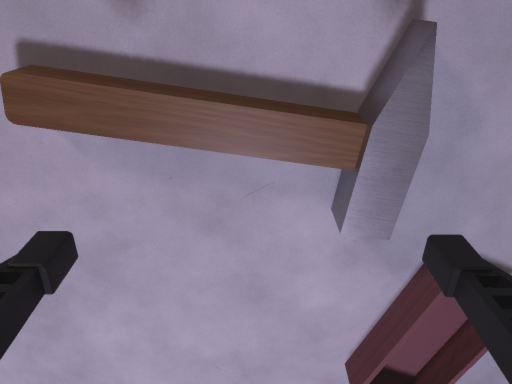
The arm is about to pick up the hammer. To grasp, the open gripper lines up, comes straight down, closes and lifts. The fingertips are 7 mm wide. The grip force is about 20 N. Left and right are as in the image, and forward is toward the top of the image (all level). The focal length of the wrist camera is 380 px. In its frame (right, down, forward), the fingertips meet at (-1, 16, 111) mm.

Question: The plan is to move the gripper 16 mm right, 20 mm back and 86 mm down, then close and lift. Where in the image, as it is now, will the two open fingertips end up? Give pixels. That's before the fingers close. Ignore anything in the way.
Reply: (184, 179) and (379, 181)

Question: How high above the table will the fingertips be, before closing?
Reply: 19 mm

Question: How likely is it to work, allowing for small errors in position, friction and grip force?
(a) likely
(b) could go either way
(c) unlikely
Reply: c

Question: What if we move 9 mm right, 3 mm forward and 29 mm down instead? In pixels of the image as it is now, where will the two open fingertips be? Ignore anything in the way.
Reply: (135, 190) and (418, 193)

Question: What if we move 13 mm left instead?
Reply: (31, 245) and (379, 247)

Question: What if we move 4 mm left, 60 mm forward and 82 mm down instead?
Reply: (117, 7) and (363, 10)

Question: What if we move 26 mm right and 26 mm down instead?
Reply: (181, 201) and (468, 204)

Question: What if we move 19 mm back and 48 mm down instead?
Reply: (133, 216) and (370, 218)

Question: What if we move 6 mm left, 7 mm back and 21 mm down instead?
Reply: (88, 227) and (378, 230)
